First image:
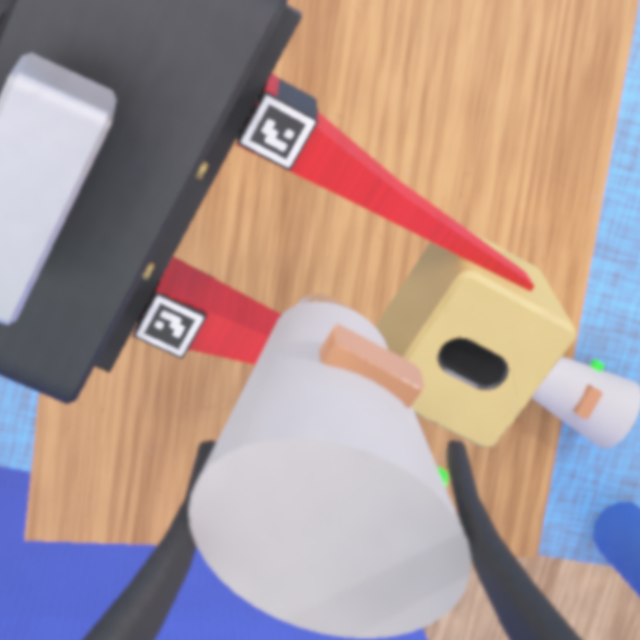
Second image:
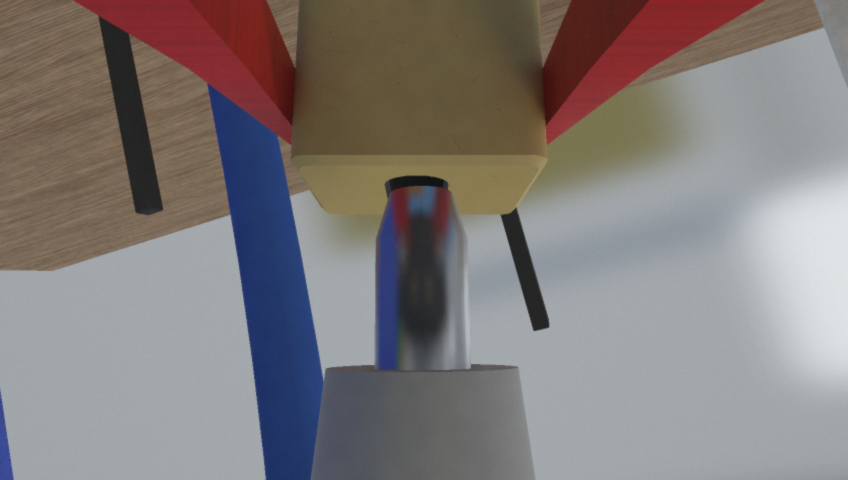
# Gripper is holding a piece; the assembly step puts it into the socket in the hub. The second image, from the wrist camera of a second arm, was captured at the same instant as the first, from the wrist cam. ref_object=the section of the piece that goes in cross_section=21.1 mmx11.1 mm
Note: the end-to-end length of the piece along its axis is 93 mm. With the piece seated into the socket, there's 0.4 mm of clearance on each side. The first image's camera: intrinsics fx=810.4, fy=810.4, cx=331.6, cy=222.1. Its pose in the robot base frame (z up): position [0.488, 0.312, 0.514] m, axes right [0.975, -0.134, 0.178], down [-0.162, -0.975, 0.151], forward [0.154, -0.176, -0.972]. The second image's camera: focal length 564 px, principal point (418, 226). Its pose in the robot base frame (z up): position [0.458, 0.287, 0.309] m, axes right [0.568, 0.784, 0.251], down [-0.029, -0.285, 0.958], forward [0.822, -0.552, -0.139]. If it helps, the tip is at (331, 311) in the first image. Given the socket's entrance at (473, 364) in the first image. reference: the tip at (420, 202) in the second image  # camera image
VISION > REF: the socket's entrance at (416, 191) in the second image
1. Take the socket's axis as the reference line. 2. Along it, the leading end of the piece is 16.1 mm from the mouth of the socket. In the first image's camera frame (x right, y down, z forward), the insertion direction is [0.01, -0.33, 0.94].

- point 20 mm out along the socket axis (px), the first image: (483, 399)
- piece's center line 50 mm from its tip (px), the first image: (331, 409)
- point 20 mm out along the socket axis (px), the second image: (416, 280)
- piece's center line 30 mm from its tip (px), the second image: (422, 444)
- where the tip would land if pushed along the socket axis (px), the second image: (420, 89)
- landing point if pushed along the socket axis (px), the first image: (332, 288)
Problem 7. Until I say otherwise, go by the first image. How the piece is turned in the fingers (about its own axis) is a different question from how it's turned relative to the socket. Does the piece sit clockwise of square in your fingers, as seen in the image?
Yes
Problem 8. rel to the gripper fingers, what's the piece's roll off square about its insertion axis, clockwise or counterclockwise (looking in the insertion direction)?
clockwise
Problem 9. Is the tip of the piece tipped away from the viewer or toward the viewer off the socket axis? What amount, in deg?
0°
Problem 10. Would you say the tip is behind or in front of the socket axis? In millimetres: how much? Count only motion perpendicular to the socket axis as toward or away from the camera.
in front, 32.7 mm
